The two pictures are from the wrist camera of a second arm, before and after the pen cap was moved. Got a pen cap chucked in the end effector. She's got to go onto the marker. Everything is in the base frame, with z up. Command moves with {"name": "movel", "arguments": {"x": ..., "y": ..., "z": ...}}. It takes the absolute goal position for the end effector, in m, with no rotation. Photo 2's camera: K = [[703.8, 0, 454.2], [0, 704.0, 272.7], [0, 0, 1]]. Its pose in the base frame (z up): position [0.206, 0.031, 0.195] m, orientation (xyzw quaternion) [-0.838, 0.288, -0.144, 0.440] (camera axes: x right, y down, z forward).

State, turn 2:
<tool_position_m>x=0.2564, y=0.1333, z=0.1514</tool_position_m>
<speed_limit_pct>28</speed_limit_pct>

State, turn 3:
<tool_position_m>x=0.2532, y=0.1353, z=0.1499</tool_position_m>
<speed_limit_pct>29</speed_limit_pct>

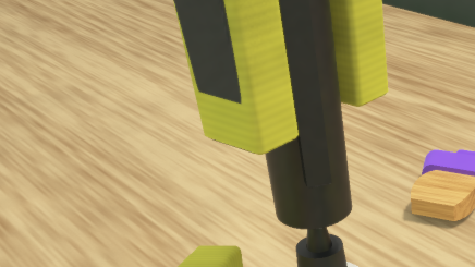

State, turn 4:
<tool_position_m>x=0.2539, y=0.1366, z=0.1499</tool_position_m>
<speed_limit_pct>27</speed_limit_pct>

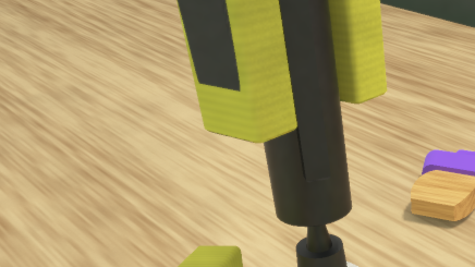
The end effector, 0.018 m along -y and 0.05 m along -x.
{"name": "movel", "arguments": {"x": 0.2039, "y": 0.1186, "z": 0.1499}}
